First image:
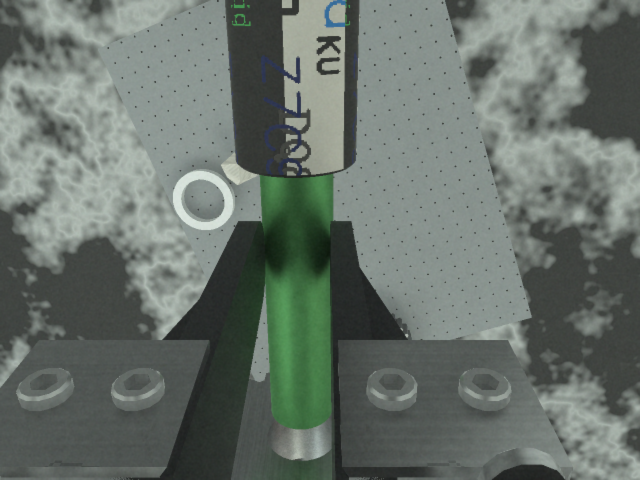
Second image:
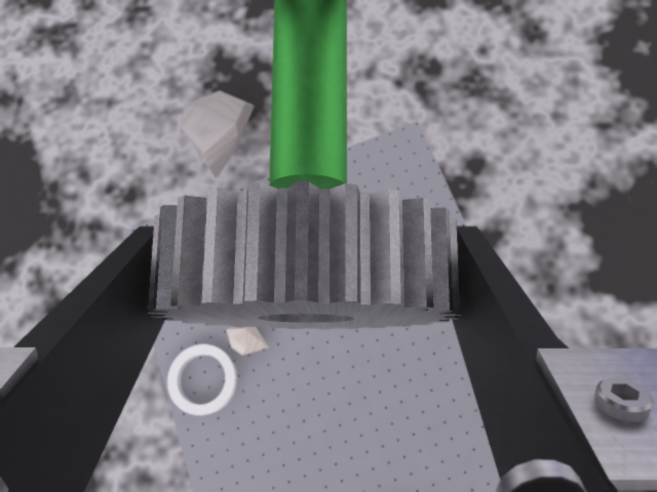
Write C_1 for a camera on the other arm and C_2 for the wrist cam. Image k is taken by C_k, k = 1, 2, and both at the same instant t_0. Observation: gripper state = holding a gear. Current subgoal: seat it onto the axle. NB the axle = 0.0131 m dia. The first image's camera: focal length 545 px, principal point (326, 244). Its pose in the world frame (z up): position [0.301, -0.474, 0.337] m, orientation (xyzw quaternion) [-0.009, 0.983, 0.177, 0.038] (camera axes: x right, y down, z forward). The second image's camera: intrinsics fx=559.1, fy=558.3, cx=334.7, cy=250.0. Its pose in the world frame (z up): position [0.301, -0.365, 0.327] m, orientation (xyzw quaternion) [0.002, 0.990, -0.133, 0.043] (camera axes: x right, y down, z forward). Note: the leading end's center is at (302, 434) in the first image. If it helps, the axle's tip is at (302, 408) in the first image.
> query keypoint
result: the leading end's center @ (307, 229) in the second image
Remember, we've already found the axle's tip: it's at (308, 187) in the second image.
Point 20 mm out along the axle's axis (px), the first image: (303, 476)
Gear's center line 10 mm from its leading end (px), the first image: (303, 468)
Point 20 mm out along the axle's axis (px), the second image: (306, 306)
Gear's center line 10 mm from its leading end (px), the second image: (306, 289)
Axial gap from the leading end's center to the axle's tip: 7 mm
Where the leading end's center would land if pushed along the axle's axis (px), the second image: (308, 187)
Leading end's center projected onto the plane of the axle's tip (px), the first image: (301, 408)
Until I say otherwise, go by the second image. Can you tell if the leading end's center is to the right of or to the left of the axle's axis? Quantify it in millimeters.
0 mm
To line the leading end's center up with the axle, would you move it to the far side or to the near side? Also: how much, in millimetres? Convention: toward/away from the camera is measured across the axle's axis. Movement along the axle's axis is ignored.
0 mm
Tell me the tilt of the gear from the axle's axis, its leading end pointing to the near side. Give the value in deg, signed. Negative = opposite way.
0
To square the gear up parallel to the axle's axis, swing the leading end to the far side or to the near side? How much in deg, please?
0 deg
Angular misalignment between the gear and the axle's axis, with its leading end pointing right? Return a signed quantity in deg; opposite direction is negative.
0
